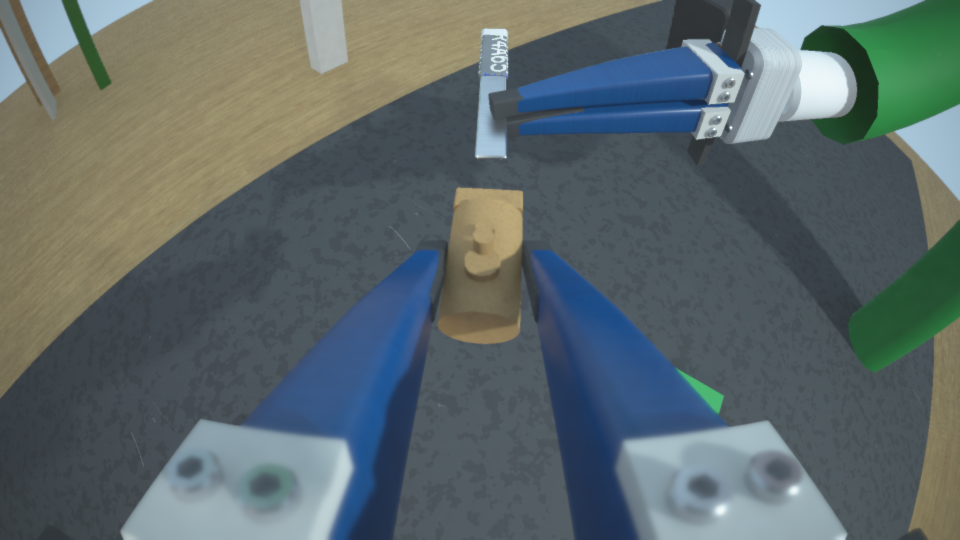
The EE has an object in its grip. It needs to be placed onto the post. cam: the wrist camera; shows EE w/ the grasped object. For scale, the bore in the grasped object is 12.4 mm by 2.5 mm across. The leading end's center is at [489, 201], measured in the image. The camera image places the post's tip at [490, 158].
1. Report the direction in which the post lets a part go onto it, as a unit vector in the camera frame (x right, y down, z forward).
[0.04, -0.85, 0.52]

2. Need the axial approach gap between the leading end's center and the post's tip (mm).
21 mm

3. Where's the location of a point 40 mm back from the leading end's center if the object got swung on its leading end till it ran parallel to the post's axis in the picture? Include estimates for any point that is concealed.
[485, 306]

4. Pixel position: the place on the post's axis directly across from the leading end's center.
[489, 201]

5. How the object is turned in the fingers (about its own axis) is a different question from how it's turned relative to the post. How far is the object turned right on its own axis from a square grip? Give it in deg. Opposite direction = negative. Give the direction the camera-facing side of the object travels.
0

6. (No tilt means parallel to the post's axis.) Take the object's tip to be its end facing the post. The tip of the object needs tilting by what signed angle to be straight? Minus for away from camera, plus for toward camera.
+3°

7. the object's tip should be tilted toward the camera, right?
yes

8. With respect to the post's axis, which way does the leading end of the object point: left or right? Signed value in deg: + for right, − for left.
+2

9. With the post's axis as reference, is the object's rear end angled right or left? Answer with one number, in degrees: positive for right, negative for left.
-2
